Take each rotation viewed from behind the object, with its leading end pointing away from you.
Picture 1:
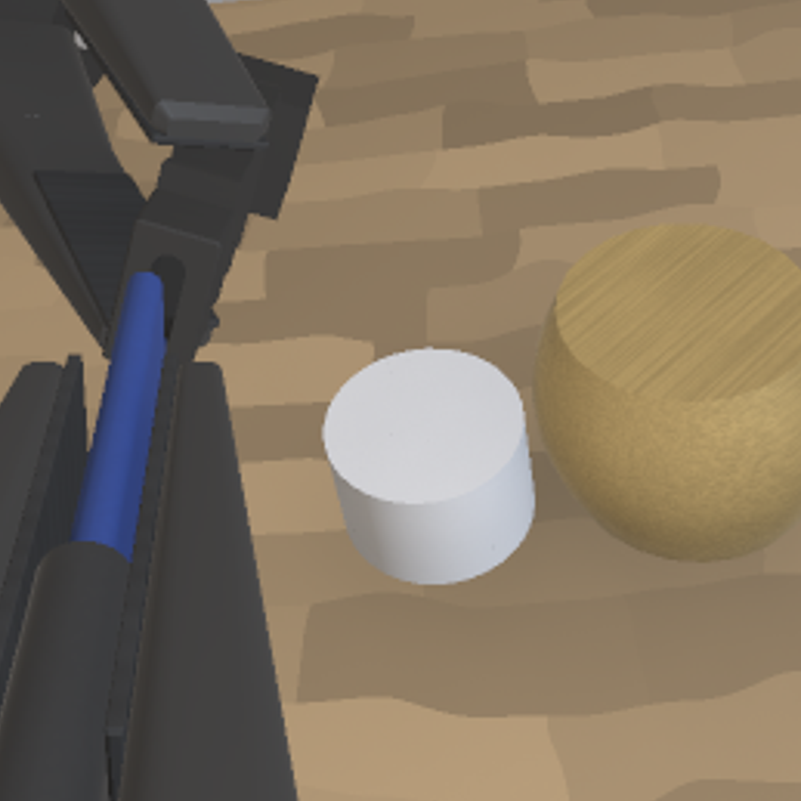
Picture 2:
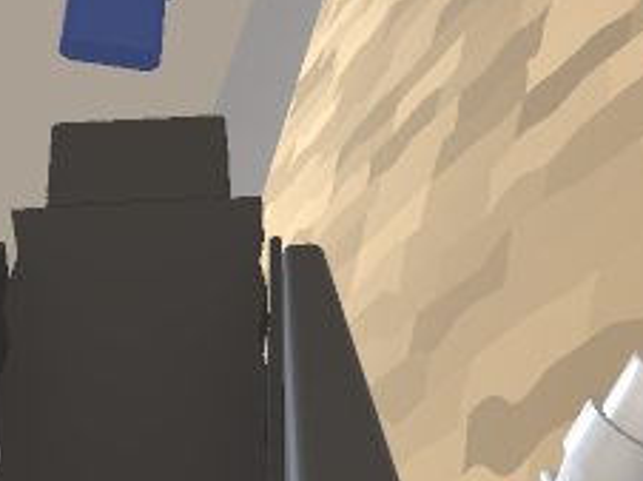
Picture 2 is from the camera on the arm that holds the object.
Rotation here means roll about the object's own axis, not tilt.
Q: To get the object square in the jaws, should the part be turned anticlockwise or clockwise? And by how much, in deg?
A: 0°
